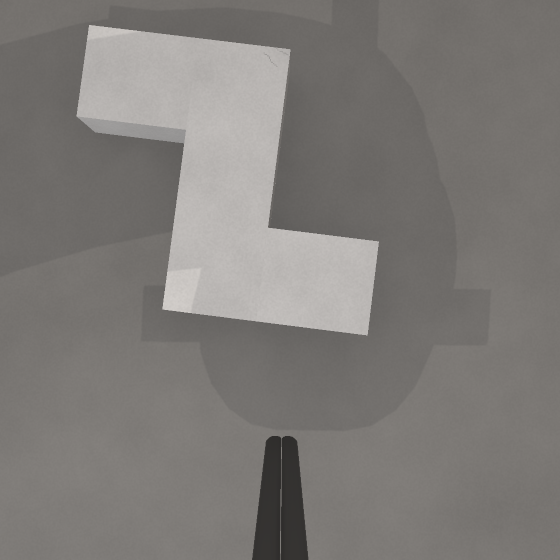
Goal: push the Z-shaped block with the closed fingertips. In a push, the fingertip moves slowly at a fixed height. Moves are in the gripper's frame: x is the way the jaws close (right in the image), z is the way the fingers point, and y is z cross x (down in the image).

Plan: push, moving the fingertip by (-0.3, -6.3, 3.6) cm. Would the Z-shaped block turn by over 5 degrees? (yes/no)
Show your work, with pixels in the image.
The push goes from (281, 440) to (275, 216).
In the image, it goes mostly up.
The center of mass is at (229, 184).
The push's line passes right of the center of mass.
Pushing up, right of the center of mass, turns it counterclockwise.
Answer: yes

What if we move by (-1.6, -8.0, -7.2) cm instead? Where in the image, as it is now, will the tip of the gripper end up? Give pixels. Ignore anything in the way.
(140, 412)
